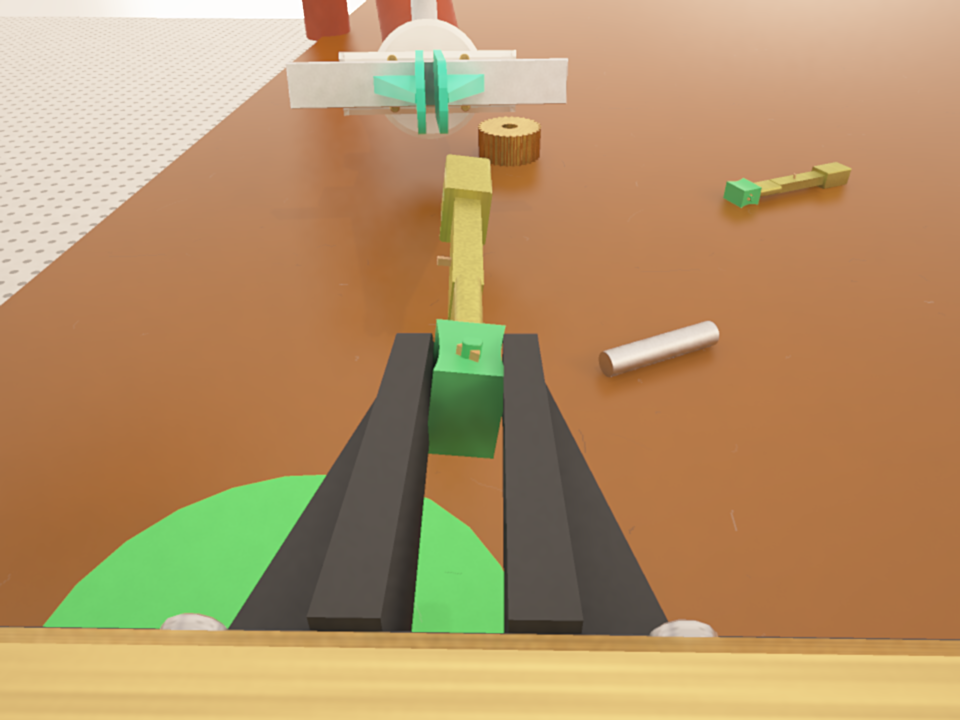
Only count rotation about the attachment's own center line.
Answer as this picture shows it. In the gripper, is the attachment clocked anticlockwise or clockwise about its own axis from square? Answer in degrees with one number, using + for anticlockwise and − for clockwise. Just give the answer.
-7.5
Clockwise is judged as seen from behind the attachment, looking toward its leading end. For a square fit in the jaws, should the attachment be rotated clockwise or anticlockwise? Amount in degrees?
anticlockwise, 7.5°
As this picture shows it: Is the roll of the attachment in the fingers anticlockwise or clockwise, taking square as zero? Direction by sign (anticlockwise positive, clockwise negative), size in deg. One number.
-7.5
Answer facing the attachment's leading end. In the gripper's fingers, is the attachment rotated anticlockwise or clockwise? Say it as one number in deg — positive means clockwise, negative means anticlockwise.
-7.5
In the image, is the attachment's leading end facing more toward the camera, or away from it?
away
